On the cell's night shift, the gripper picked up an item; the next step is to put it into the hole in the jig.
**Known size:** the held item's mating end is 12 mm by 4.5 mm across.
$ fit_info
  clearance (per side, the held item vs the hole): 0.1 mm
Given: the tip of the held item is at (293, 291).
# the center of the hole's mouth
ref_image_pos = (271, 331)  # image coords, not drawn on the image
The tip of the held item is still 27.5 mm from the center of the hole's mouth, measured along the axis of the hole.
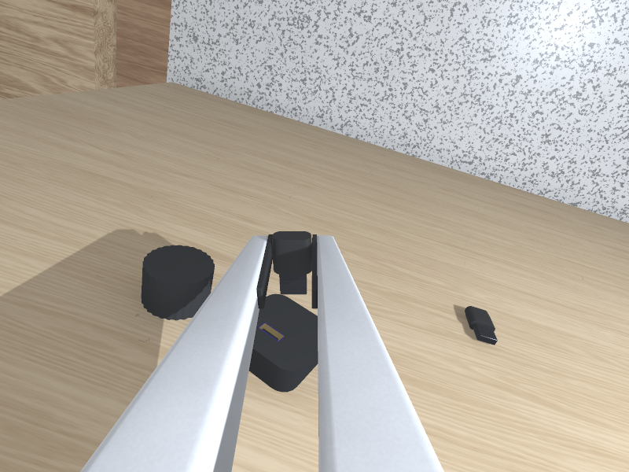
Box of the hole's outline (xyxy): [258, 323, 284, 341]
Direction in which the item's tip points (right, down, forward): [0.00, 0.87, 0.49]
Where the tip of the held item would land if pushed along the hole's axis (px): (281, 335)
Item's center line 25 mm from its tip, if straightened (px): (307, 245)
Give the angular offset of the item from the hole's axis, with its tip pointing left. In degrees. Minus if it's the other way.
-14
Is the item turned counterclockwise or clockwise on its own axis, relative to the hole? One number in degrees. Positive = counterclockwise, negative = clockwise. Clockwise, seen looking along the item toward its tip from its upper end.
33
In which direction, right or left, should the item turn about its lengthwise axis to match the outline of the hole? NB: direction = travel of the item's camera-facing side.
Left
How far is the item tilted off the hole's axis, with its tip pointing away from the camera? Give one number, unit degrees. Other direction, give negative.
3
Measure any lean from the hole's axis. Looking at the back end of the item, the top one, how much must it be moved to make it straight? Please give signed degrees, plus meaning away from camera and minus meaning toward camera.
+3°
